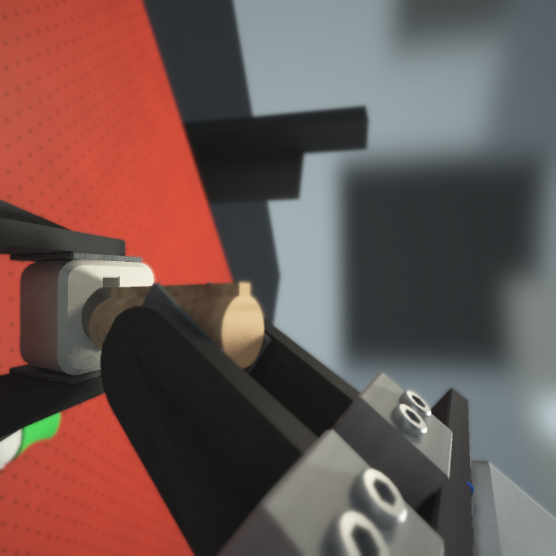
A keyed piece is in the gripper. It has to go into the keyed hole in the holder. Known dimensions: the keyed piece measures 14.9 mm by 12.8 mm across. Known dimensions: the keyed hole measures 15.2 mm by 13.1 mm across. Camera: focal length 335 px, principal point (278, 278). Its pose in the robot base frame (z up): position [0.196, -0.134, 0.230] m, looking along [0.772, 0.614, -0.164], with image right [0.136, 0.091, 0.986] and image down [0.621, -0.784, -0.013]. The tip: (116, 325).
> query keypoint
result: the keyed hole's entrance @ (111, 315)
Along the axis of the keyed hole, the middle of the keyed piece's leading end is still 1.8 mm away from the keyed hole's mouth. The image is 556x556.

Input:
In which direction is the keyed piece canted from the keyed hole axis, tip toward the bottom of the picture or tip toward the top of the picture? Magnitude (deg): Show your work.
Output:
Tip at (116, 325)
30 mm back along its center line: (220, 329)
If it were straight, that would be at (220, 335)
The difference has a component of 6.1 px toward the top of the picture
At about 5.54 px/mm, that's 6.1 / 5.54 = 1.1 mm
Its rear end leans asin(1.1 / 30) = 2° that way, so its tip points toward the bottom of the picture
=> Down, 2°

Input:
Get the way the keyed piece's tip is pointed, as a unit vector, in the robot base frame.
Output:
[0.28, 0.19, -0.94]

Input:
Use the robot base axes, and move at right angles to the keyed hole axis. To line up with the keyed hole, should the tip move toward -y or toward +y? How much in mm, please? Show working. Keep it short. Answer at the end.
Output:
Move toward the bottom of the picture ≈ -2.1 mm, along [0.47, -0.88, -0.08]
Move away from the viewer ≈ -0.5 mm, along [0.85, 0.42, 0.33]
y: -2.1 × -0.88 + -0.5 × 0.42 = 1.6 mm
=> +y, 1.6 mm

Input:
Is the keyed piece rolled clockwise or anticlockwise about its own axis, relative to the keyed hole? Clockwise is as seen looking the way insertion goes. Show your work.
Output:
Across its tip, its midline runs from (115, 358) to (117, 292)
Matched to the keyed hole, that would run from (117, 358) to (115, 292)
So it's rolled about 3° clockwise
=> Clockwise

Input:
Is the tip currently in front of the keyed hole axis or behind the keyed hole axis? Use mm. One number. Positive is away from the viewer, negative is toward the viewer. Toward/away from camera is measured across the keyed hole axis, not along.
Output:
0.5

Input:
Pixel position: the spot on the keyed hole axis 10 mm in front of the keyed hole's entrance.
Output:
(140, 317)

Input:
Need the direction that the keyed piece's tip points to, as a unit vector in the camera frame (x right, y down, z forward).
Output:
[-0.87, 0.04, 0.49]

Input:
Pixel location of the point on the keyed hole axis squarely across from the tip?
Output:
(116, 315)

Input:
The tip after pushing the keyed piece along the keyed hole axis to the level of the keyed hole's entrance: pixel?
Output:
(111, 324)
